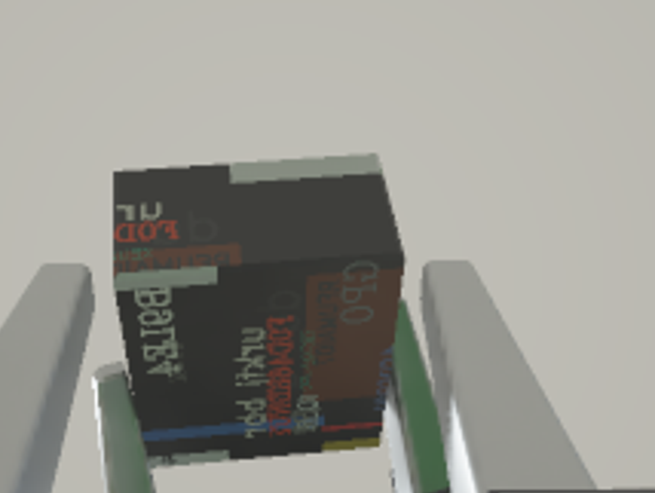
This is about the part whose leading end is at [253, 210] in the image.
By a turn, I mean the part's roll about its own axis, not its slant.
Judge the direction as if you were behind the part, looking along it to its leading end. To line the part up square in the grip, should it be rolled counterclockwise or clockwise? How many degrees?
clockwise, 13°
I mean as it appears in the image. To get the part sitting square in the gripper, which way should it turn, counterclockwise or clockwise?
counterclockwise
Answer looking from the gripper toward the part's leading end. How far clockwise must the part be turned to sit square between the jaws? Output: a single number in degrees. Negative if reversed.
13
